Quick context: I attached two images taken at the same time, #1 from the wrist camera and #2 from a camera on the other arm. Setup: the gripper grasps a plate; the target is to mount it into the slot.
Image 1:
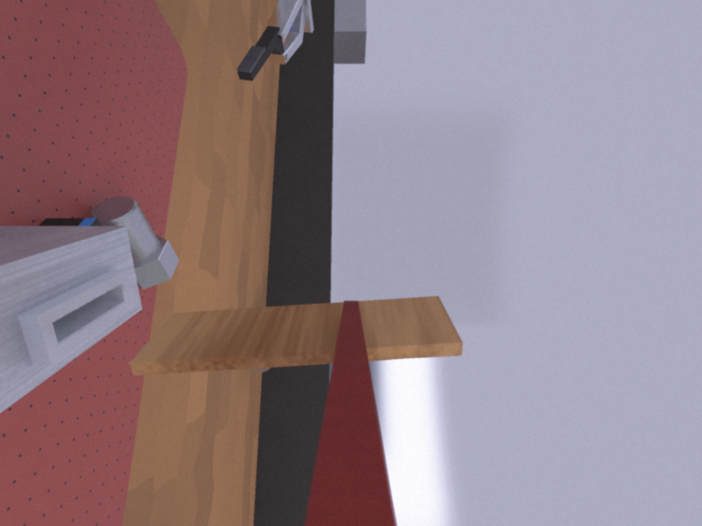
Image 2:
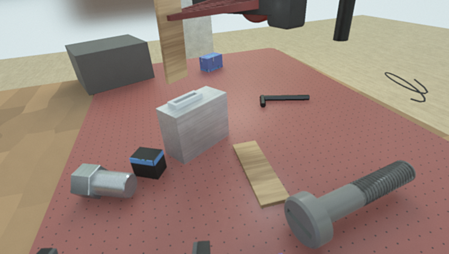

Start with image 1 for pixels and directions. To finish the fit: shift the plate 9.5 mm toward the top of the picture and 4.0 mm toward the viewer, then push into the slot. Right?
Not yet. Tilt the plate's back end 4° toward the bottom of the picture, pivoting on its tip. Turn it 5° clockwise, as seen from its back end. Then make that move, and push it straight in.
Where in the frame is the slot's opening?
(95, 310)
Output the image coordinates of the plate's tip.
(155, 340)
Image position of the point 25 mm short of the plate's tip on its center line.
(234, 336)
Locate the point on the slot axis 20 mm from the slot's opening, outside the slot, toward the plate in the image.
(159, 310)
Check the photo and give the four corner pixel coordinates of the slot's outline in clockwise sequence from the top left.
(54, 322), (122, 284), (126, 300), (59, 343)
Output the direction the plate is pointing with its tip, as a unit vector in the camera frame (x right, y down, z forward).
[-1.00, 0.07, 0.02]
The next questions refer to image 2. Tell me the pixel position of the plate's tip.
(177, 79)
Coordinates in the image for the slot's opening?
(185, 97)
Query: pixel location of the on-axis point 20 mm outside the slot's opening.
(182, 79)
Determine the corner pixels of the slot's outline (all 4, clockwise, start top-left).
(172, 101), (193, 92), (197, 93), (176, 103)
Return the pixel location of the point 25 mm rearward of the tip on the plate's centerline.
(174, 56)
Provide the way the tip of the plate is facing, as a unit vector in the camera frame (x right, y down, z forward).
[0.00, 0.82, 0.57]
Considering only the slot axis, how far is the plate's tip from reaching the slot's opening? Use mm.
17.6 mm
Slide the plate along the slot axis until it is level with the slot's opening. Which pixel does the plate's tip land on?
(179, 94)
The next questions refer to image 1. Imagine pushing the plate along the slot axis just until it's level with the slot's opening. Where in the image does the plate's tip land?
(100, 340)
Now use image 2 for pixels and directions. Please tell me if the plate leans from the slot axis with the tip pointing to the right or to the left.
left
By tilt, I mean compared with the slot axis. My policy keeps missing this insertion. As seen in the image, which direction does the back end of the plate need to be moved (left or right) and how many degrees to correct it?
Left, 2 degrees
